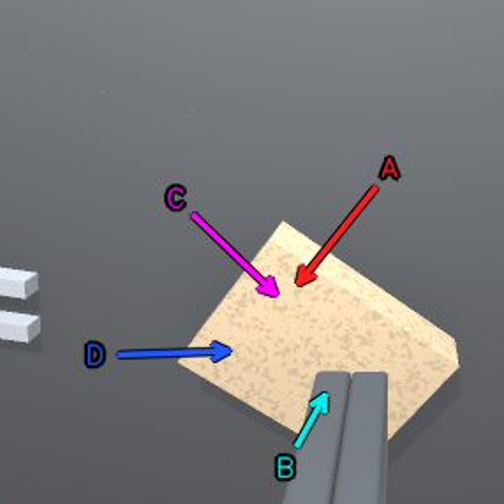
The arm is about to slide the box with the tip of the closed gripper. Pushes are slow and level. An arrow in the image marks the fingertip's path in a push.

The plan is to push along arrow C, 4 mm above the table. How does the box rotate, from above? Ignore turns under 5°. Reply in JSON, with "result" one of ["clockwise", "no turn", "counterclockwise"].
{"result": "no turn"}
